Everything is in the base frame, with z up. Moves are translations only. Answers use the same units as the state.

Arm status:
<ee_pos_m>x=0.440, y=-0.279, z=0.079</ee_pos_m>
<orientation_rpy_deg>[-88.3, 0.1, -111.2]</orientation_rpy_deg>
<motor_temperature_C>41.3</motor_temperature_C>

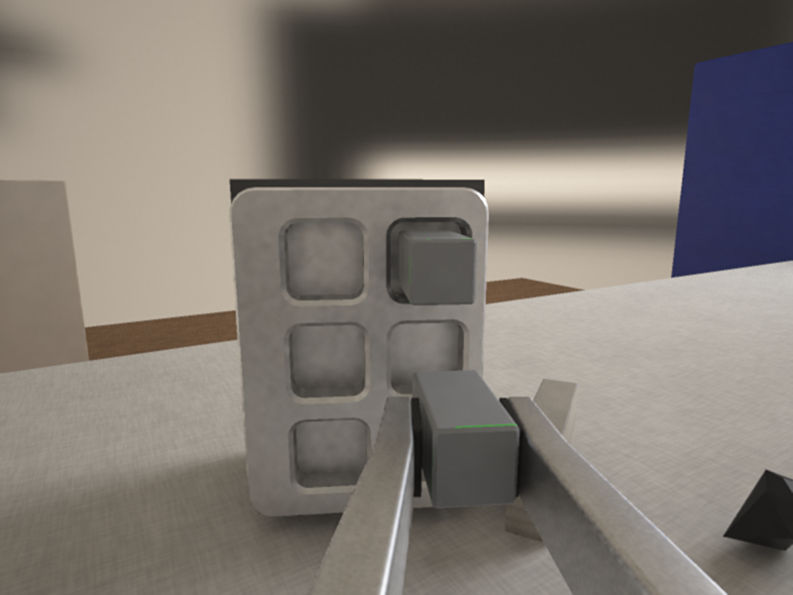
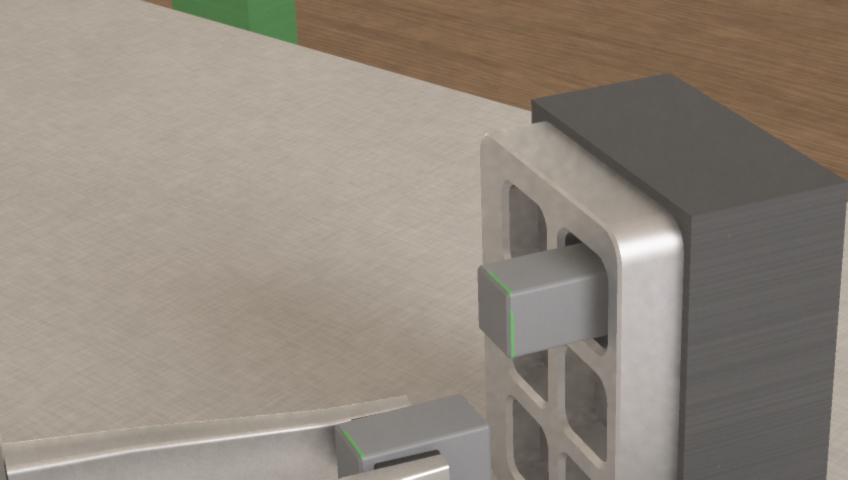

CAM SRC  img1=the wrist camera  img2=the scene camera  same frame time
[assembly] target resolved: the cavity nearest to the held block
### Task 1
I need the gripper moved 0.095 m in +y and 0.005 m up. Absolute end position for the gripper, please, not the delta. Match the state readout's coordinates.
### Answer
x=0.440, y=-0.184, z=0.084
